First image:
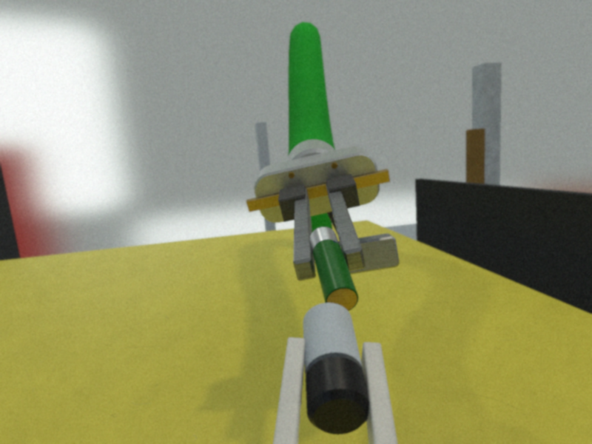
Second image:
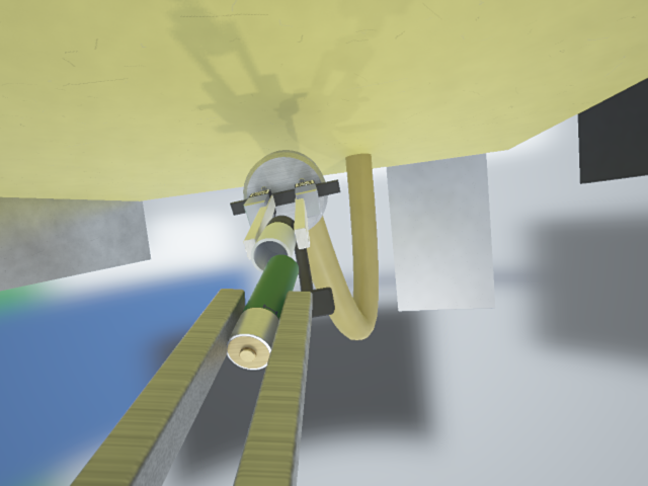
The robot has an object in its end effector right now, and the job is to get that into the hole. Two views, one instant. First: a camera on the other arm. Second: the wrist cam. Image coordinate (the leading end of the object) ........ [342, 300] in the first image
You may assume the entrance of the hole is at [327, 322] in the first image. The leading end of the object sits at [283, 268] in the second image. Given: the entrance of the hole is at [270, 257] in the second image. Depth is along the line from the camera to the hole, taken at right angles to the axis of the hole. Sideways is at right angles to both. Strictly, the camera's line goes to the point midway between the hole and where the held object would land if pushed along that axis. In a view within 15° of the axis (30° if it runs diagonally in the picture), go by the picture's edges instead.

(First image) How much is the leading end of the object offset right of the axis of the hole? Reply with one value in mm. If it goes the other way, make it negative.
7.3
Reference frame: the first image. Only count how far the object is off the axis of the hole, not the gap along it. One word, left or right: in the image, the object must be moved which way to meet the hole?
left
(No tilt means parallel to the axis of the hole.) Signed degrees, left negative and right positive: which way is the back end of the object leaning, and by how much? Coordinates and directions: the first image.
-4°
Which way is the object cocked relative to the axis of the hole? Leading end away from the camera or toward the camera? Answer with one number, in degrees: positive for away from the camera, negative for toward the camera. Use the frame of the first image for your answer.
5
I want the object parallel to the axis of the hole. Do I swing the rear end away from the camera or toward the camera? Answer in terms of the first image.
Away
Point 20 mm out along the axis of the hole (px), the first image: [323, 292]
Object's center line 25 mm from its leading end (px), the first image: [331, 265]
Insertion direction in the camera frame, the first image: [0.01, 0.43, -0.90]
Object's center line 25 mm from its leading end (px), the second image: [269, 302]
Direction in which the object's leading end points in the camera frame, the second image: [0.09, -0.43, 0.90]
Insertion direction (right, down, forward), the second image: [0.02, -0.36, 0.93]
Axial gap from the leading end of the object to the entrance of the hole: 11.4 mm
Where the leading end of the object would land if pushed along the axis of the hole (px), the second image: [286, 258]
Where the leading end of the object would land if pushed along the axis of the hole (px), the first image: [345, 318]
